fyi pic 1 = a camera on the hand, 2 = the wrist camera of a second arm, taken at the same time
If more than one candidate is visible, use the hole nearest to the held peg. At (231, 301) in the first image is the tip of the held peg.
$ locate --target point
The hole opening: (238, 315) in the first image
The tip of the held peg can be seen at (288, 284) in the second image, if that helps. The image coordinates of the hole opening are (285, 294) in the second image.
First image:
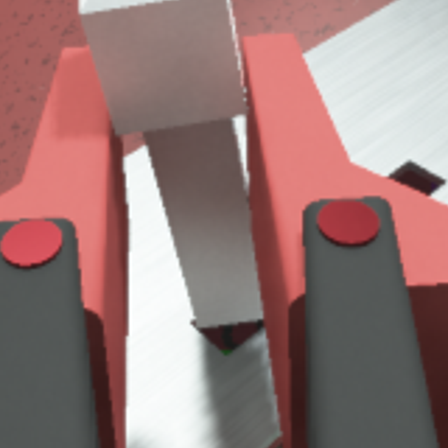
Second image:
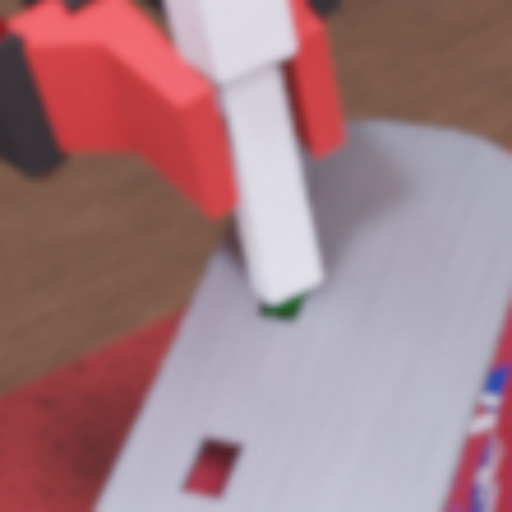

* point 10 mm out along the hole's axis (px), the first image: (234, 251)
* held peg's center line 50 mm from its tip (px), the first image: (163, 14)
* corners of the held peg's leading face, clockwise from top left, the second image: (254, 288), (303, 265), (321, 279), (271, 303)
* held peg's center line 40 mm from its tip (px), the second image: (238, 61)
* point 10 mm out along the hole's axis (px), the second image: (276, 253)
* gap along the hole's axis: 2.2 mm
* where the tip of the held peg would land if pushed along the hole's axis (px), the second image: (289, 293)
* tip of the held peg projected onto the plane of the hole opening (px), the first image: (232, 314)
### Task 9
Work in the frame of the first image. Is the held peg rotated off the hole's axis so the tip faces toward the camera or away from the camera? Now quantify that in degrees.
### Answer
away, 15°
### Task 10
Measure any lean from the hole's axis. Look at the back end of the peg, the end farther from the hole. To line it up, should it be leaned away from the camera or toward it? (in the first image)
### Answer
Away
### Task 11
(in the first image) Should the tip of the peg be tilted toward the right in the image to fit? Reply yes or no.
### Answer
no
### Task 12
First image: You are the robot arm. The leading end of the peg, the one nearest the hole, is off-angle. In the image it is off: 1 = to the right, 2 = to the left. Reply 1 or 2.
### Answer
1
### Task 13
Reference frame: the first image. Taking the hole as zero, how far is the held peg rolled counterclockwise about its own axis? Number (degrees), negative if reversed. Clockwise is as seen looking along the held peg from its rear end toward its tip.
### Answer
-39
